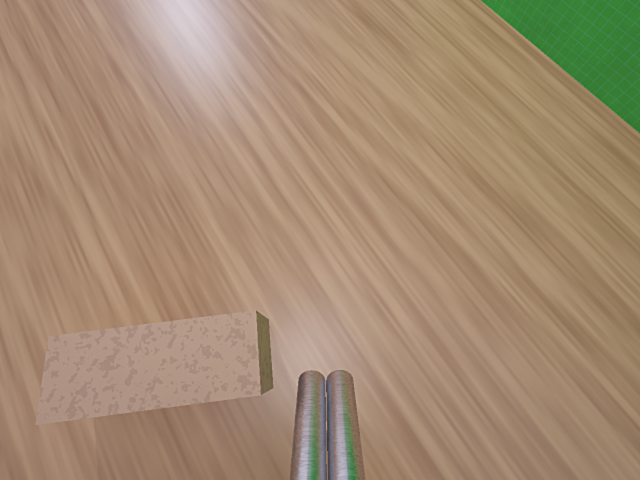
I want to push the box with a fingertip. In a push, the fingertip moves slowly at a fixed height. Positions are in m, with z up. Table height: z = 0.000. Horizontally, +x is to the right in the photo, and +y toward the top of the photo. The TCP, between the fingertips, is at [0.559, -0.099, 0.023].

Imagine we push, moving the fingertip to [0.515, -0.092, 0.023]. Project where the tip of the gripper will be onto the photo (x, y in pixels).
[207, 361]

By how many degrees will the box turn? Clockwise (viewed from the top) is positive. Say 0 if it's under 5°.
0
